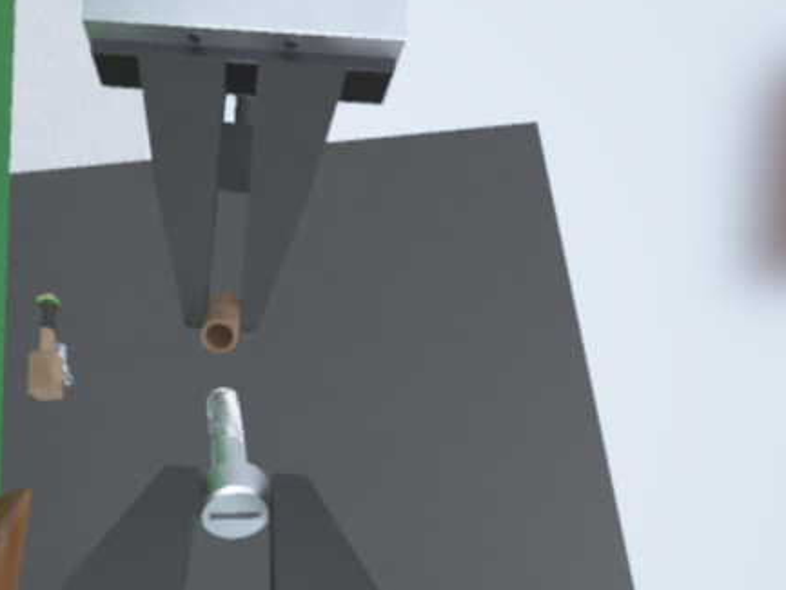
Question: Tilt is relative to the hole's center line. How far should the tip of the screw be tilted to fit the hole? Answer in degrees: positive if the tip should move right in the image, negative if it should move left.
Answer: +8°
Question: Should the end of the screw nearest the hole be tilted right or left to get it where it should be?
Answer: right
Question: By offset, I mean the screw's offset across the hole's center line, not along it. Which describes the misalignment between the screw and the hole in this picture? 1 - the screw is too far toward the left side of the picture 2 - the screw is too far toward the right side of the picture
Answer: 2
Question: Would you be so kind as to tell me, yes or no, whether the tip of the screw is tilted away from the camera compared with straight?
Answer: No
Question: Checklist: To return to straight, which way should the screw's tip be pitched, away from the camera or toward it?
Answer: The tip should be pitched 7° away from the camera.
